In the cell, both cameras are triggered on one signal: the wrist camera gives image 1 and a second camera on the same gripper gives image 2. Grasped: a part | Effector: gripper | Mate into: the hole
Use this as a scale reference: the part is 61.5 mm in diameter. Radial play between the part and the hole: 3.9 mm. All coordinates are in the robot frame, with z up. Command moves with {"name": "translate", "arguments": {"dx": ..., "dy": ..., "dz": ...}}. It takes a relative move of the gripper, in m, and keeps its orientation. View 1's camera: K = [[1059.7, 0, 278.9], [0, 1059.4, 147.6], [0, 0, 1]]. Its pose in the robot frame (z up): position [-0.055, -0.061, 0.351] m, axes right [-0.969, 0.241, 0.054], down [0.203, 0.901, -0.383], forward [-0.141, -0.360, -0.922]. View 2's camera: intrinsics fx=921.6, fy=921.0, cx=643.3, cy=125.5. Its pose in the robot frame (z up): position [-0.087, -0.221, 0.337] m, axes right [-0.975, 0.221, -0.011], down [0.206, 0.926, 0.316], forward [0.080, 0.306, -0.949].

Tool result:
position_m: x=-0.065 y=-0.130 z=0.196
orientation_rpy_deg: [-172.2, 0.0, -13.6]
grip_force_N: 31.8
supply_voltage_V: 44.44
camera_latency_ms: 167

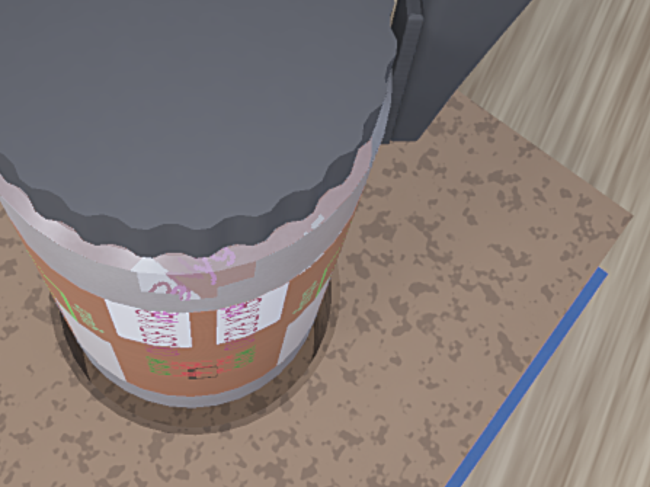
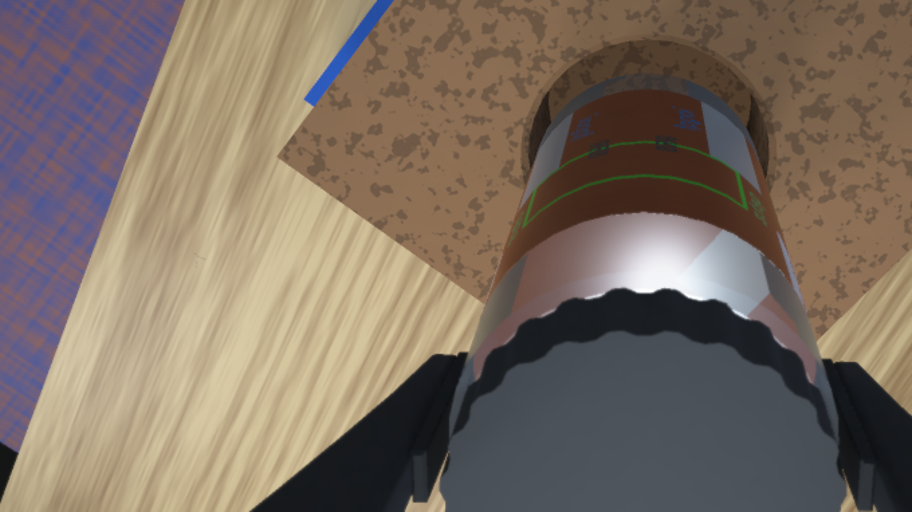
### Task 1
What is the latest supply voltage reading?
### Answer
44.44 V
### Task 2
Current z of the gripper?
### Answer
0.196 m
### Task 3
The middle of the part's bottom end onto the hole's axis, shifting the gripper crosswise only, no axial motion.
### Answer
{"name": "translate", "arguments": {"dx": -0.001, "dy": -0.001, "dz": 0.000}}
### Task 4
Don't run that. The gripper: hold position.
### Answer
{"name": "translate", "arguments": {"dx": 0.000, "dy": 0.000, "dz": 0.000}}
